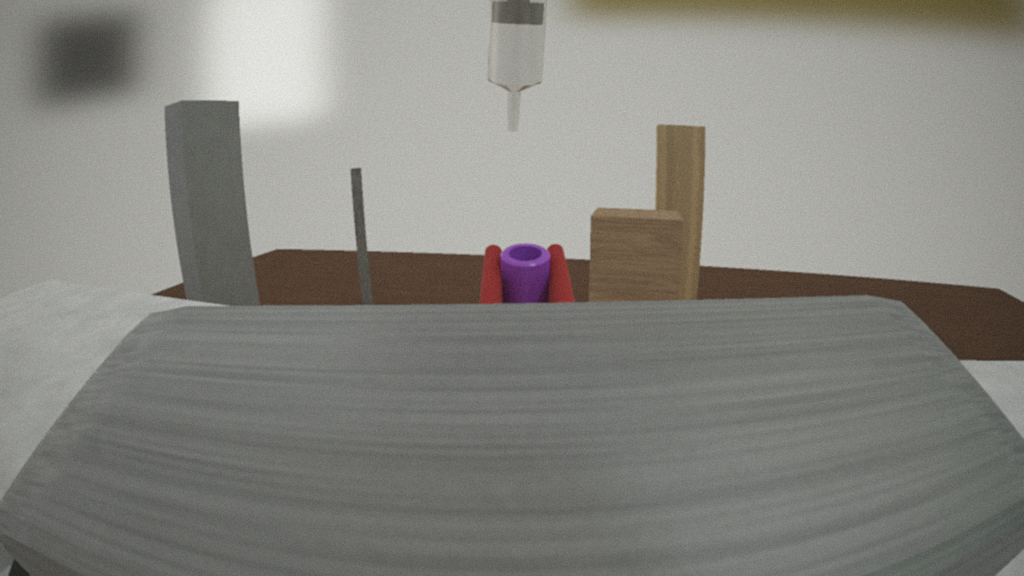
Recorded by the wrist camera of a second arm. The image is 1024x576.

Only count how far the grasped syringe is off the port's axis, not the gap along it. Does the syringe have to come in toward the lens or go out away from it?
in

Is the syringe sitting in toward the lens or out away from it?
out

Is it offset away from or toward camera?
Away

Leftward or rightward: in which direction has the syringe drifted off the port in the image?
Leftward

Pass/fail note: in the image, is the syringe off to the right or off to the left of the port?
Off to the left

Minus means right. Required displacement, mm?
-2.8 mm

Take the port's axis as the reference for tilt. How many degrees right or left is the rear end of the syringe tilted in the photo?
3° right.

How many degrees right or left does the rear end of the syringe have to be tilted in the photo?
3° left.

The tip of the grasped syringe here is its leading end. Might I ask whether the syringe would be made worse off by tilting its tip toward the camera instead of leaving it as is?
No

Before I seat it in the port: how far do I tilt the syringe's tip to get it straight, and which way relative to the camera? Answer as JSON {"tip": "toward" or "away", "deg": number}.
{"tip": "toward", "deg": 4}
